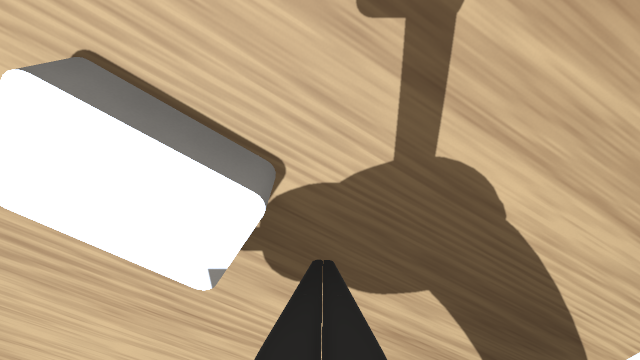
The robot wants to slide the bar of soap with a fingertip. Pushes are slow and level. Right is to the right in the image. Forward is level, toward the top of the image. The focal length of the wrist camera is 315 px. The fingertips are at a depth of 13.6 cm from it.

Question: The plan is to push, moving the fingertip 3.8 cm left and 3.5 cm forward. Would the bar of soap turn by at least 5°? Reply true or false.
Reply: true

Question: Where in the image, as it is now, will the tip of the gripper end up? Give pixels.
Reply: (223, 193)

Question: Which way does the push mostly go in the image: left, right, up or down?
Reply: left

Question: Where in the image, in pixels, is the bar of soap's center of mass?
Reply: (145, 182)

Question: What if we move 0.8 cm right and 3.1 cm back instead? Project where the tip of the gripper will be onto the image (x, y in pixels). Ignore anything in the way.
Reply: (340, 312)
